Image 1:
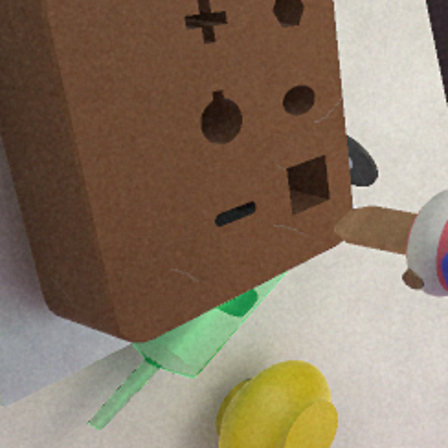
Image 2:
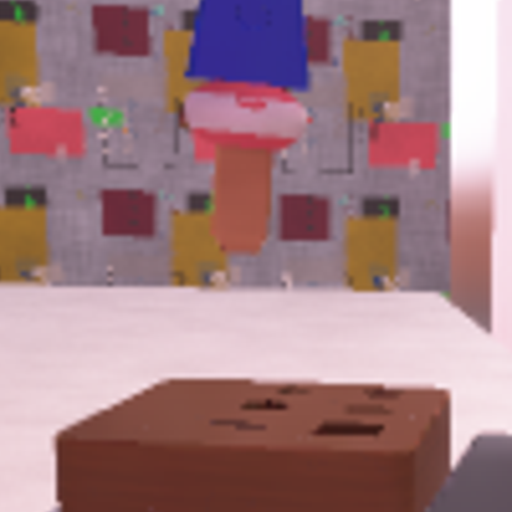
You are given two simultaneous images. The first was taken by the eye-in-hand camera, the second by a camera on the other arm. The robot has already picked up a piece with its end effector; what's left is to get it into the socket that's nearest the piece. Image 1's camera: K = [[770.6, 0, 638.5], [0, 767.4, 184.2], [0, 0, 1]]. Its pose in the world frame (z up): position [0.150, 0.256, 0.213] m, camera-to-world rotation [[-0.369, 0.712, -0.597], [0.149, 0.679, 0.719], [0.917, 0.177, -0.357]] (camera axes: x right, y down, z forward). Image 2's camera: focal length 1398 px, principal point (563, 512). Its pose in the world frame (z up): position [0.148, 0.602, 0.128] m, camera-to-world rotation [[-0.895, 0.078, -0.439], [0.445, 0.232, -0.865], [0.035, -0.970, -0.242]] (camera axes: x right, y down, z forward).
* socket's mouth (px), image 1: (236, 213)
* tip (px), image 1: (344, 220)
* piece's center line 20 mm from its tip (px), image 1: (436, 238)
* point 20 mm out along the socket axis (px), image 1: (311, 233)
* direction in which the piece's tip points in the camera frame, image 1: [-0.94, -0.15, 0.30]
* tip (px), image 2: (239, 253)
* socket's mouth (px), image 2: (238, 424)
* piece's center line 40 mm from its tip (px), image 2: (250, 10)
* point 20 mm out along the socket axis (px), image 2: (236, 309)
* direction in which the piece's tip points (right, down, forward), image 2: [-0.10, 0.97, 0.24]
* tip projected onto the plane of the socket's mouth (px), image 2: (243, 419)
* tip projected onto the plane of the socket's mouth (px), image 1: (231, 192)
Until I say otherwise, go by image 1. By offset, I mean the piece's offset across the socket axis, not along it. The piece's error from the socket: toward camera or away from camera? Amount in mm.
Toward camera, 2.9 mm.
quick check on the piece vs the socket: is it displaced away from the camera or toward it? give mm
toward the camera, 2.9 mm
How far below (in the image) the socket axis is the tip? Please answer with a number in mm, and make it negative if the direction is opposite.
-3.8
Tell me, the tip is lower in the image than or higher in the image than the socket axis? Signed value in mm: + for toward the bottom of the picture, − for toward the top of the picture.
-3.8
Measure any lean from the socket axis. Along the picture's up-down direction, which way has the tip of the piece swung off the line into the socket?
Downward
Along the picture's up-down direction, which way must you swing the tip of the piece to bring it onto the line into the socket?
Upward
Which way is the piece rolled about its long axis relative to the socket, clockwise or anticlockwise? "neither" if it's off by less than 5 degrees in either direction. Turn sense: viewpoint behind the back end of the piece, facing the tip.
anticlockwise
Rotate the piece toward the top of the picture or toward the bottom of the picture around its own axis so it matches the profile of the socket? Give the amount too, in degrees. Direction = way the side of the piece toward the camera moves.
up, 19 degrees
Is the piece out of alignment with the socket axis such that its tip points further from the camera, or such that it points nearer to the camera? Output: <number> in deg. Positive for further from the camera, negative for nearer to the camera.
-3
